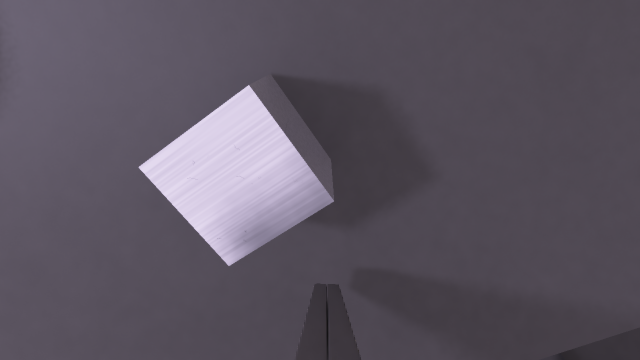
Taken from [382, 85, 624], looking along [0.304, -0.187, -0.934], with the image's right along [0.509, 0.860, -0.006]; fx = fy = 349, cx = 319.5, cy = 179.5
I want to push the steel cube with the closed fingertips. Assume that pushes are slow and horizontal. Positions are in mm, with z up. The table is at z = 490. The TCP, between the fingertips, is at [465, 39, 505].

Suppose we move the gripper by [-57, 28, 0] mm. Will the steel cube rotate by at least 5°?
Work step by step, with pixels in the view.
The push goes from [326, 292] to [312, 143].
In the view, it goes mostly up.
The center of mass is at [251, 162]. Projected to the push's height, it's at [253, 158].
The push's line passes right of the center of mass.
Pushing up, right of the center of mass, turns it counterclockwise.
Answer: Yes.

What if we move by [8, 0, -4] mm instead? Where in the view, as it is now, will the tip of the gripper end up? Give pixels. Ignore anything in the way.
[335, 299]

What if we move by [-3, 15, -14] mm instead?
[351, 251]

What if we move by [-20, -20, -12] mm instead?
[264, 260]
